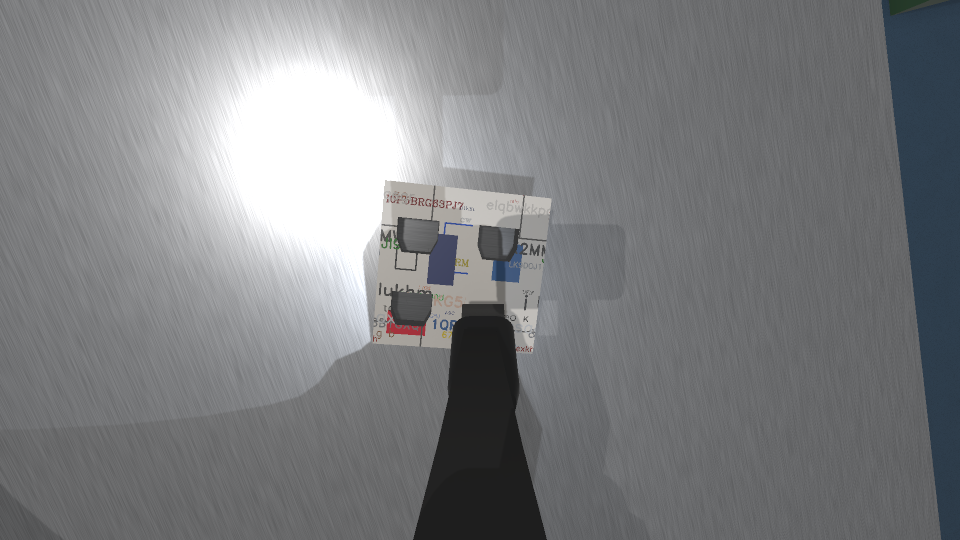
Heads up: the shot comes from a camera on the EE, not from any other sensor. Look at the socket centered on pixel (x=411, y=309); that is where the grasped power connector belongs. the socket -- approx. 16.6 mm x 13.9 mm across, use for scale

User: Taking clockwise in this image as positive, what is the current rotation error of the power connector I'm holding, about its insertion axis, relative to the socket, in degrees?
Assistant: -7°

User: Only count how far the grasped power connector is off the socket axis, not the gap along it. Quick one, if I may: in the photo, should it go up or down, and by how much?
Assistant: Up, 1 mm

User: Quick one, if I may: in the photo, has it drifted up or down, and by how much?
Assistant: Down, 1 mm

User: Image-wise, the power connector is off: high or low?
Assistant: Low

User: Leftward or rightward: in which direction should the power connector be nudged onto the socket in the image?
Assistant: Leftward

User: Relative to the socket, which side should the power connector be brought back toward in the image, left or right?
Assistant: Left

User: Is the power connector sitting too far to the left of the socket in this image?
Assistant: No

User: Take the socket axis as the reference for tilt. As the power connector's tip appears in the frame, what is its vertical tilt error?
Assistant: Tip tilted up

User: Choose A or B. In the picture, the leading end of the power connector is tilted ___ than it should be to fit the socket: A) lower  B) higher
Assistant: B
